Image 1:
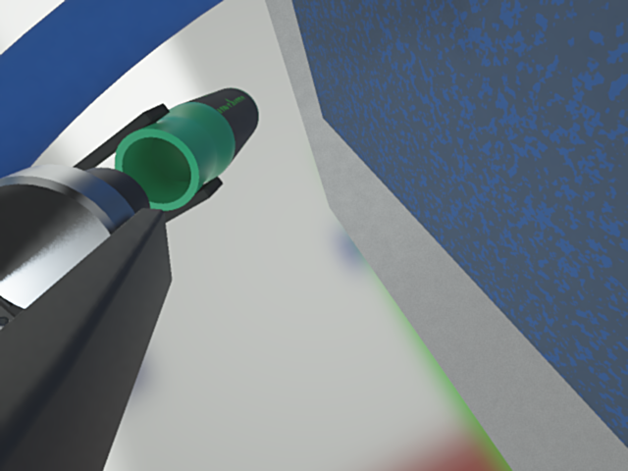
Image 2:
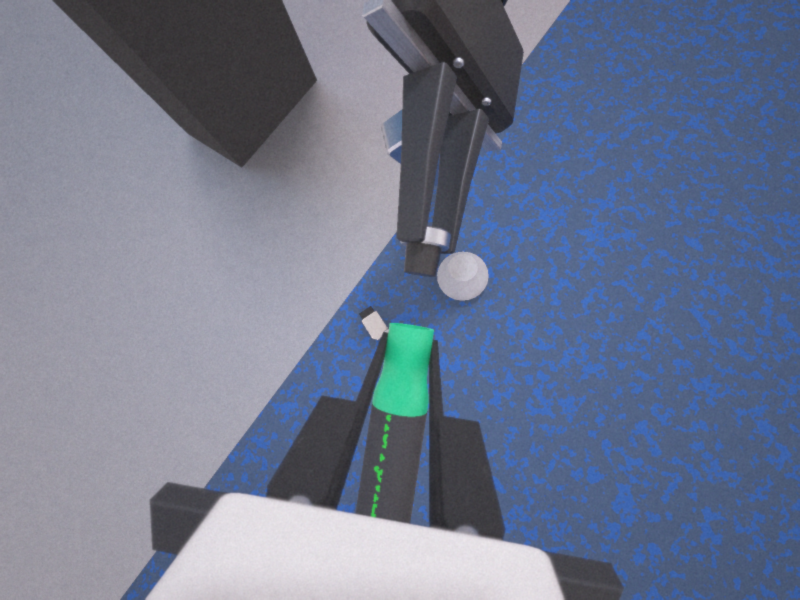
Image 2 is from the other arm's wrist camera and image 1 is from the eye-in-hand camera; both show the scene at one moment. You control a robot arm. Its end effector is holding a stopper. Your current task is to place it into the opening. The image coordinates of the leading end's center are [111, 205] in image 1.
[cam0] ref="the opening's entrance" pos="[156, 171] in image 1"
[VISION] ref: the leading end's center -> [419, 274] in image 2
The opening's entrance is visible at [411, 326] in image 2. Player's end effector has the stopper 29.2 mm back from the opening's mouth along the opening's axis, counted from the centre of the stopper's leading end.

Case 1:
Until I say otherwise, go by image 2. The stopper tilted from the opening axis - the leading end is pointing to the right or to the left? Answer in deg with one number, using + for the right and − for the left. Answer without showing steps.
0.0

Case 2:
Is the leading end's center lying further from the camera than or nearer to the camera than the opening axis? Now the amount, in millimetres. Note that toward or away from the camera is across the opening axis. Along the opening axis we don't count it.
0.0 mm
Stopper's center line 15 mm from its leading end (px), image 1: [74, 232]
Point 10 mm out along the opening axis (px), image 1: [143, 181]
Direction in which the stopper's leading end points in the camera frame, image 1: [-0.01, -0.42, 0.91]
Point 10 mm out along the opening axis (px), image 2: [414, 308]
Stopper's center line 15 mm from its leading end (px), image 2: [423, 247]
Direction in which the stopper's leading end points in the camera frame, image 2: [-0.15, 0.99, 0.00]
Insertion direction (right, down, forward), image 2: [-0.15, 0.99, 0.00]
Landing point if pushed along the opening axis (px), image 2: [411, 326]
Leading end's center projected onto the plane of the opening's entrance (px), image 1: [156, 171]
